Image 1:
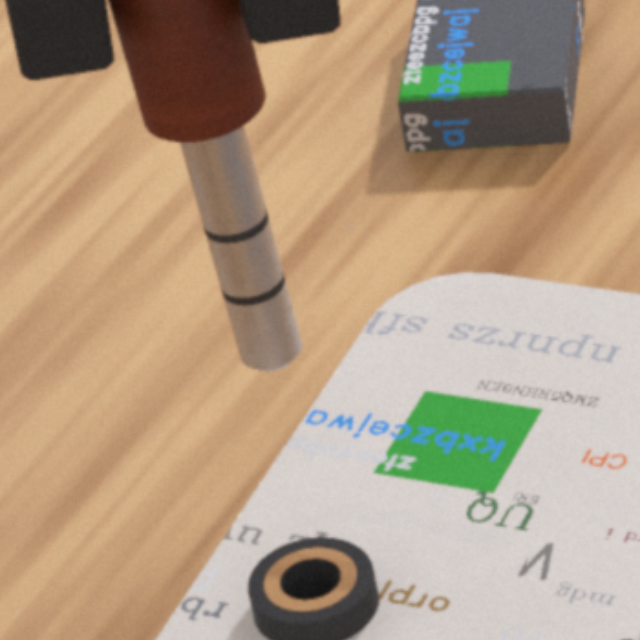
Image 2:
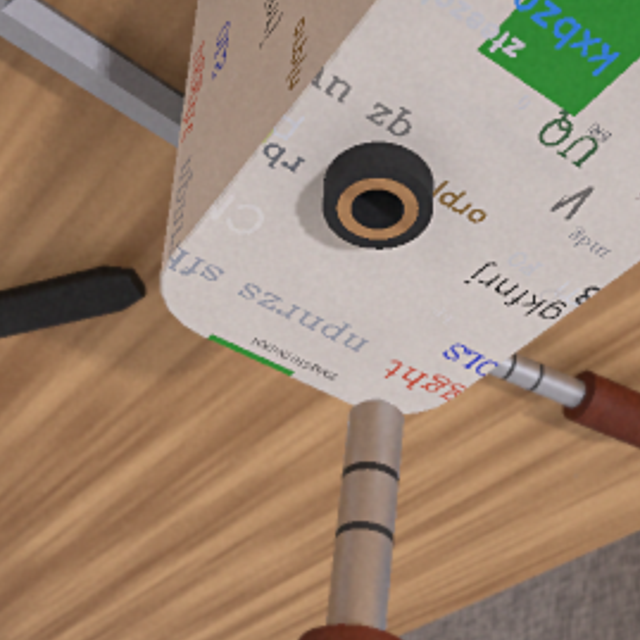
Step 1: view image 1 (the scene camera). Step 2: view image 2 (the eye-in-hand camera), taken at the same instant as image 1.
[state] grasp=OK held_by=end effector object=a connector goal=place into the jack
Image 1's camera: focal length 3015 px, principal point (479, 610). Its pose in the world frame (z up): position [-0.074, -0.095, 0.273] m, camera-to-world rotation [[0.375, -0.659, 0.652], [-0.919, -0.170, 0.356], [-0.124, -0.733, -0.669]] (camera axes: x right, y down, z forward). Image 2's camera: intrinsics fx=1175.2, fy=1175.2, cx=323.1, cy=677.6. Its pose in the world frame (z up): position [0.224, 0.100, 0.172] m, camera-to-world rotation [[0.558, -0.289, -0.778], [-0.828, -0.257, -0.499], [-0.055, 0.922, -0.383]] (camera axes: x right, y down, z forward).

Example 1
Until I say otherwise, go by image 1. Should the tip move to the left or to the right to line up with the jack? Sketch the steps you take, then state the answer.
Tip at (273, 357), jack at (310, 579)
Gap along the axis ≈ 29.7 mm
Pushed straight in, it lands at (320, 577)
Its miss has a component of 10.0 px to the right
Scale that way ≈ 9.37 px/mm
Offset = 10.0 / 9.37 = 1.1 mm
Answer: Left

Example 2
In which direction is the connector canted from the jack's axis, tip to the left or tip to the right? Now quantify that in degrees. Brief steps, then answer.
Tip at (273, 357)
30 mm back along its center line: (204, 106)
If it were straight, that would be at (218, 104)
The difference has a component of 14.3 px to the left
At about 10.7 px/mm, that's 14.3 / 10.7 = 1.3 mm
Its rear end leans asin(1.3 / 30) = 2° that way, so its tip points to the right
Answer: Right, 2°
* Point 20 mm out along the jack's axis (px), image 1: (279, 434)
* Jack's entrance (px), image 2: (377, 209)
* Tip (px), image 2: (377, 410)
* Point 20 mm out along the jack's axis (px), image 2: (371, 340)
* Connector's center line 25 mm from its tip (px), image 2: (357, 606)
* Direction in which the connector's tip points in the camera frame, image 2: [0.10, -0.92, 0.39]
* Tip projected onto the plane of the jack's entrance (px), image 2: (386, 209)

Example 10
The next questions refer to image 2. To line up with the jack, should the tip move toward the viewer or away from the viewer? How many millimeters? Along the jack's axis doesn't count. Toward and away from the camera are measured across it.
0.0 mm
